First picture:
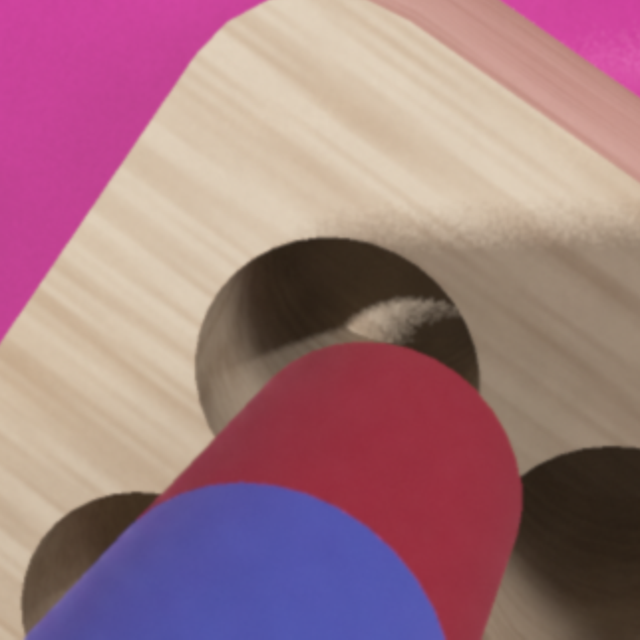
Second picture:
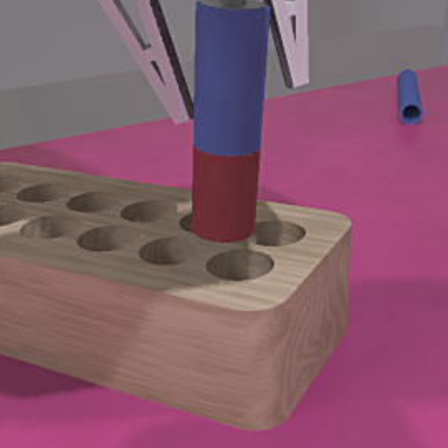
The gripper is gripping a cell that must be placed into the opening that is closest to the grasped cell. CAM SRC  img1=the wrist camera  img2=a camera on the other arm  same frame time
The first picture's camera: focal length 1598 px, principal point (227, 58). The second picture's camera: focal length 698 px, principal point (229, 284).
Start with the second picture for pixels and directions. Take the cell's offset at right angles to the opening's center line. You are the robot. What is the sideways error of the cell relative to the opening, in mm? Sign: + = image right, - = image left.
-5 mm

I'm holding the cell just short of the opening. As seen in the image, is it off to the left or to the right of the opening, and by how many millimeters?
To the left, 5 mm

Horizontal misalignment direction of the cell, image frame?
left

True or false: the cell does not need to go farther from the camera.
True

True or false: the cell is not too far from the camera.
False

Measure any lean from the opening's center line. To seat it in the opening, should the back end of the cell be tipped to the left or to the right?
left

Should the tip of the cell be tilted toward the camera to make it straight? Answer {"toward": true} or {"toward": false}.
{"toward": true}
